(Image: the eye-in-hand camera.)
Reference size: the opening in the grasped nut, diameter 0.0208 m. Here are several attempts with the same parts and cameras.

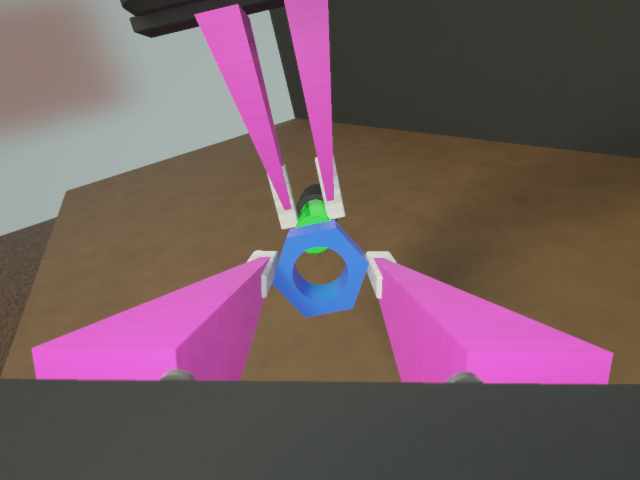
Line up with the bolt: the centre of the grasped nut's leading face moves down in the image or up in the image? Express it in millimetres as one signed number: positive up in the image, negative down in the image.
4.5
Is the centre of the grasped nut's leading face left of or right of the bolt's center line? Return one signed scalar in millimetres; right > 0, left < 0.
3.2
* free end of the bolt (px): (314, 235)

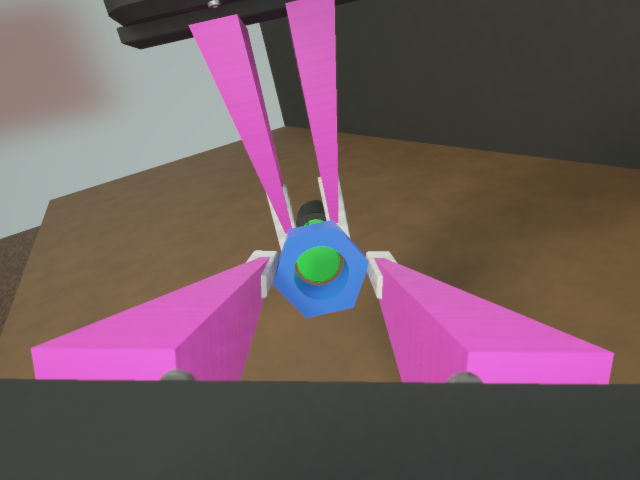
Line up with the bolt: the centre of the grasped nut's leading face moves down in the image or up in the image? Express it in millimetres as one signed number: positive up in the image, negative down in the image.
-4.0
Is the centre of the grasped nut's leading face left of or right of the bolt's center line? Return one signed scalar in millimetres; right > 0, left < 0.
-0.1
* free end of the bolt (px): (318, 262)

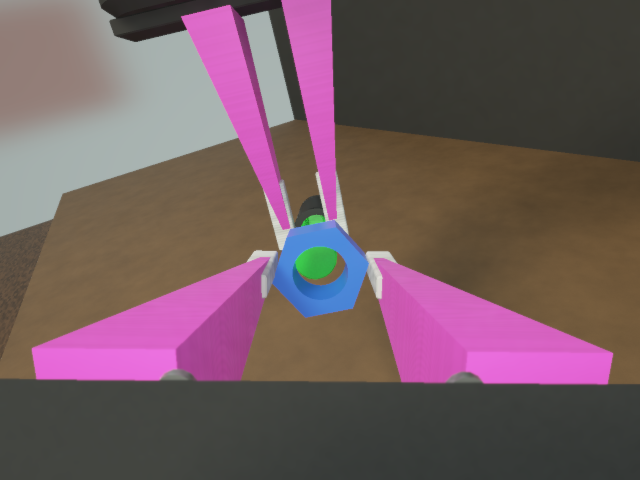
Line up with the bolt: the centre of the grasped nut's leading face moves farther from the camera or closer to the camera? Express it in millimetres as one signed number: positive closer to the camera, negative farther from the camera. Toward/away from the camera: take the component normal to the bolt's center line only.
-2.1
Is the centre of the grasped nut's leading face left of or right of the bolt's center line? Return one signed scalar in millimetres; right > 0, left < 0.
2.3
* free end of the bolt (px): (315, 259)

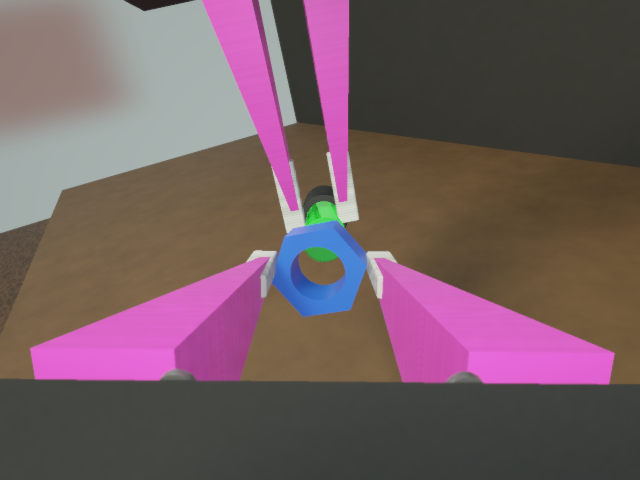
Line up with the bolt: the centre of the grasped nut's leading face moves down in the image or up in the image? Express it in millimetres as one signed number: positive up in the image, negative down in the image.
7.6
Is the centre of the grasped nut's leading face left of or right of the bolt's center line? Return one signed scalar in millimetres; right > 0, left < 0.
-0.6
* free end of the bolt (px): (324, 240)

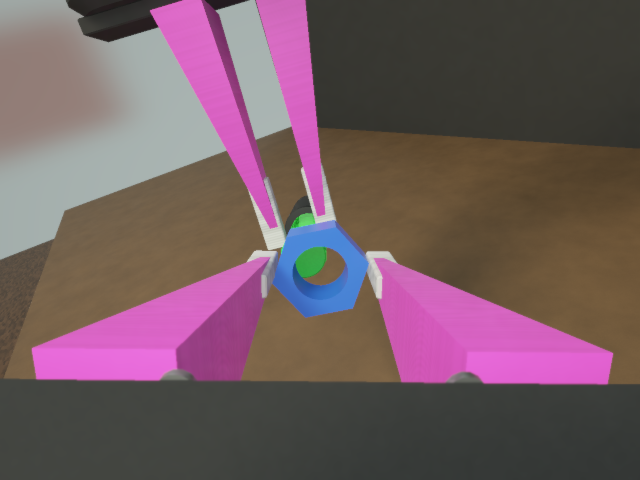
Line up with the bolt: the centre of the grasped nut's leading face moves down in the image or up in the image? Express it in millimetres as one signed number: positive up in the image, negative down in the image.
1.0
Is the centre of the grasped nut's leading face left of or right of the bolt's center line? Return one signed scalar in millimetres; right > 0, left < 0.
7.2
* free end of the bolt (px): (303, 256)

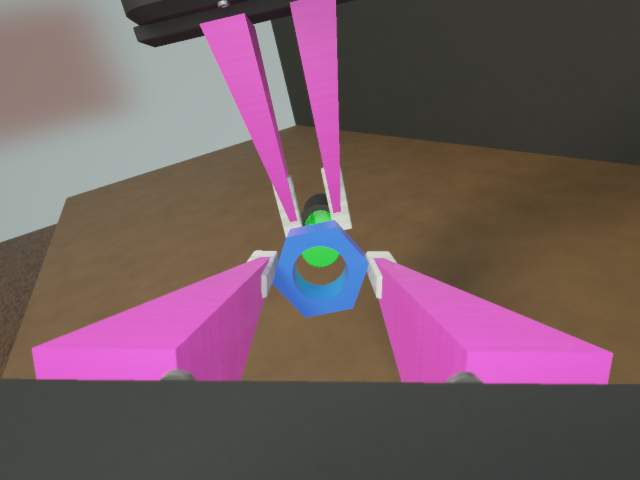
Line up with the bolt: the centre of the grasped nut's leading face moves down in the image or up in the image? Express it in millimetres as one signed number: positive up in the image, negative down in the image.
0.0
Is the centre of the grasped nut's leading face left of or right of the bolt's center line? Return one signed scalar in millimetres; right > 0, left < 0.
0.0
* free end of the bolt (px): (320, 248)

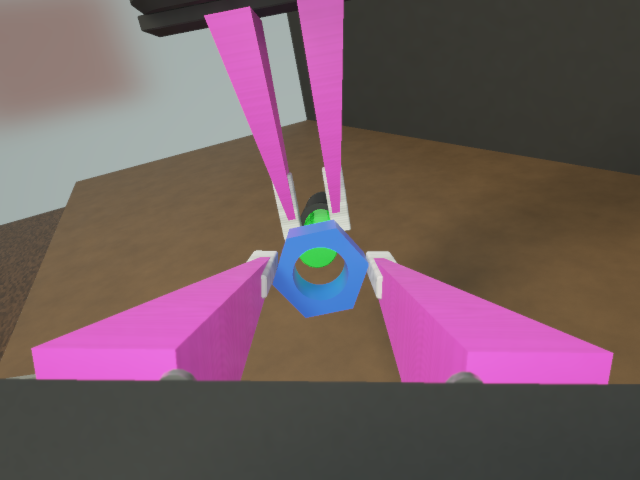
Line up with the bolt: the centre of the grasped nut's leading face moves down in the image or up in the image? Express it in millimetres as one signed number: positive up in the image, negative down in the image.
0.0
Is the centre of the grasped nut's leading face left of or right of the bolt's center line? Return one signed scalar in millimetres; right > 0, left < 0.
1.9
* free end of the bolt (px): (317, 248)

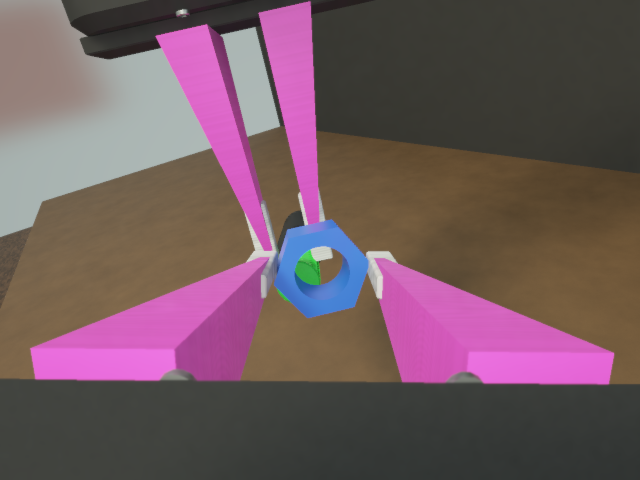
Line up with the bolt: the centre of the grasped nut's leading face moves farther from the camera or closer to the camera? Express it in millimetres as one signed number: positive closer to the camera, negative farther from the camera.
-10.8
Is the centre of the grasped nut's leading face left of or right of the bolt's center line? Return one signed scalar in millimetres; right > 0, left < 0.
8.3
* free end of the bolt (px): (297, 283)
